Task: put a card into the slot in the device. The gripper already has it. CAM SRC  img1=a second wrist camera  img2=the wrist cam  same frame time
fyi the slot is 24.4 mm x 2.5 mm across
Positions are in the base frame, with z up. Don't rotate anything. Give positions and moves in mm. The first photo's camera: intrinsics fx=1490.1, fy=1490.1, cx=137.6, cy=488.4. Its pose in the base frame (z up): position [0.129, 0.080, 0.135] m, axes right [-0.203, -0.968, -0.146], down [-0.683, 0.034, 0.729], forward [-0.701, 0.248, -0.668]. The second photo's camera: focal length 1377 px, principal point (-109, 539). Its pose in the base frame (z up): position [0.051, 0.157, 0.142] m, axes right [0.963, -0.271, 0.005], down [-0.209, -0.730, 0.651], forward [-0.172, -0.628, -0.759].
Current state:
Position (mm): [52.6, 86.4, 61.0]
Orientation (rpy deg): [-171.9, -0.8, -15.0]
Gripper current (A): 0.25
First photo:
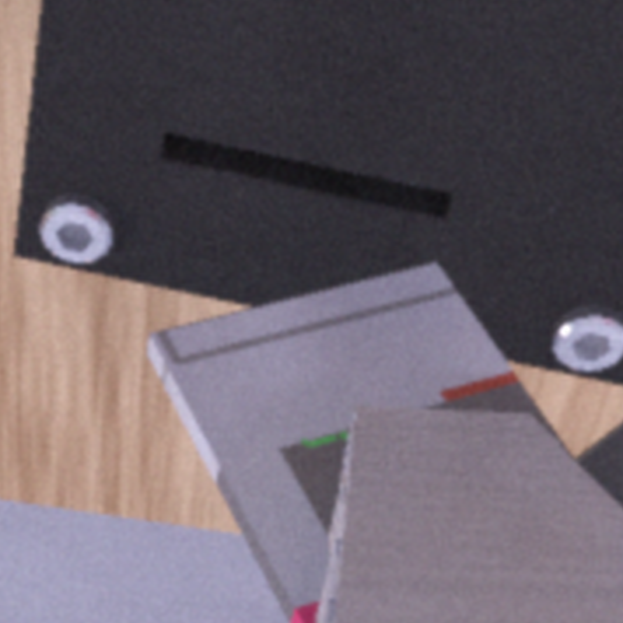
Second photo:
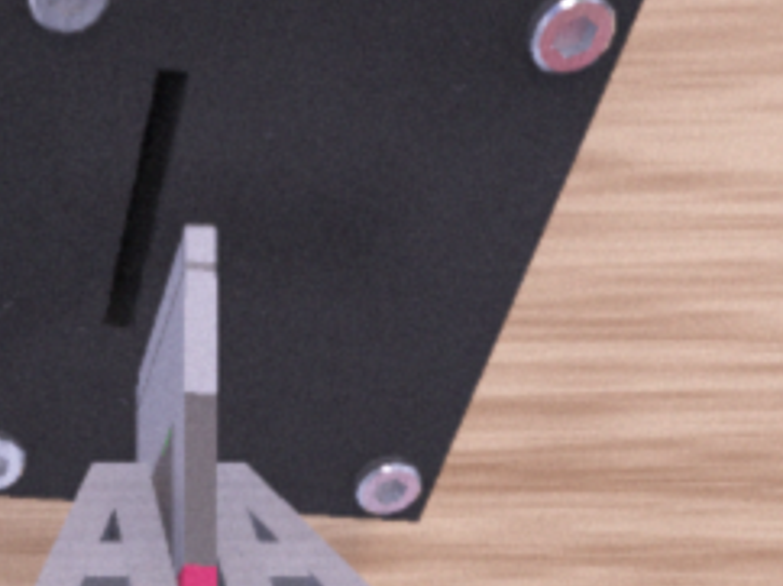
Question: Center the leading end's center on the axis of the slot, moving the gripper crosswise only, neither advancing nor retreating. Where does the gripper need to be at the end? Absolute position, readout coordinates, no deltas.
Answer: [52.7, 86.5, 61.0]
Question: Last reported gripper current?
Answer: 0.25 A
